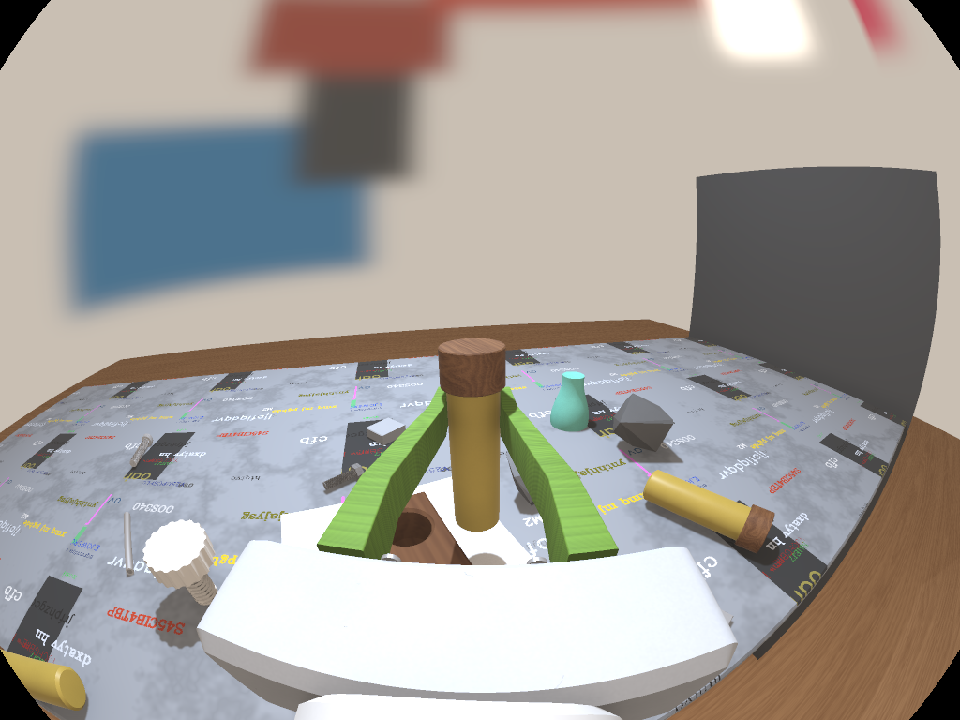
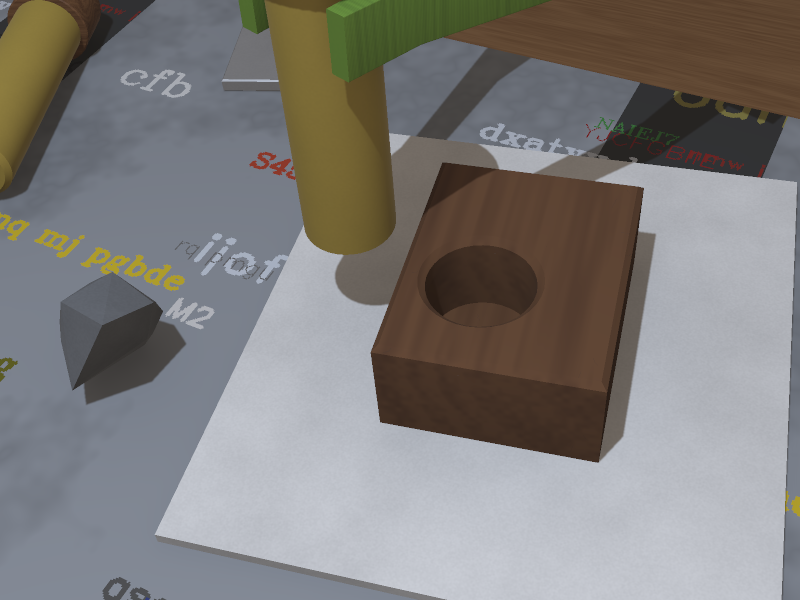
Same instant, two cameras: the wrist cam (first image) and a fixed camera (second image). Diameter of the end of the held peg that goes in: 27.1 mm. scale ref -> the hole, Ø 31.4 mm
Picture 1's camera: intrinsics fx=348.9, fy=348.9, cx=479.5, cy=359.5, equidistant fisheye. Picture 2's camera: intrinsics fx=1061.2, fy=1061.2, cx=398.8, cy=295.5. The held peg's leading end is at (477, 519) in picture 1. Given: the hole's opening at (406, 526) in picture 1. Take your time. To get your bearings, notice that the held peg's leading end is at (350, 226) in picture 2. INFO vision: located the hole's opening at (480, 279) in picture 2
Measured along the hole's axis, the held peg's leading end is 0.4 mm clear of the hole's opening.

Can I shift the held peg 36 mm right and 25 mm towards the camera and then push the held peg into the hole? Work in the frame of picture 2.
Yes. It's already straight, so go ahead.
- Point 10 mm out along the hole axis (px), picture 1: (404, 514)
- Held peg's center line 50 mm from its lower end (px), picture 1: (475, 451)
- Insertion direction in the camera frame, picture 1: [0.00, 0.96, 0.29]
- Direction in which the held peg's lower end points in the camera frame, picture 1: [0.02, 0.96, 0.28]
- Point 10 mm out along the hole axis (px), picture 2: (480, 254)
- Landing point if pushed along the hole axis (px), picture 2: (350, 227)
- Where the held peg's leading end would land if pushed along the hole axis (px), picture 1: (477, 519)
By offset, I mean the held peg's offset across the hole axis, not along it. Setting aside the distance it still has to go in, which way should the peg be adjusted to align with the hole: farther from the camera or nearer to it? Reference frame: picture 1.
Nearer
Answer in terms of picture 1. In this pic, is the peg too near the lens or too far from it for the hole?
Too far
